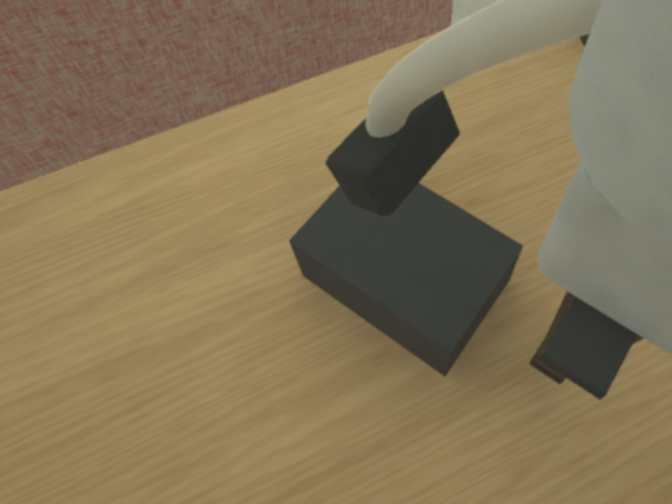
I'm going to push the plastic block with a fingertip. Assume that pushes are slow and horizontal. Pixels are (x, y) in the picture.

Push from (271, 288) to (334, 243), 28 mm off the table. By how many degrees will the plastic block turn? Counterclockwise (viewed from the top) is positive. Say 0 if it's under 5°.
-18
